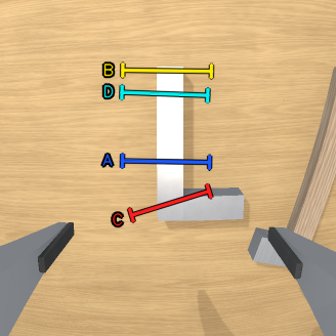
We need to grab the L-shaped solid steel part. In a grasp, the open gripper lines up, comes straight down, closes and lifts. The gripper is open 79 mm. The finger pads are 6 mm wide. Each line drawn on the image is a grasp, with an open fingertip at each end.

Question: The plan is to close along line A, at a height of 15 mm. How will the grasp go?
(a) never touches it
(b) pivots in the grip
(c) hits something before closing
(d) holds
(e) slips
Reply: d
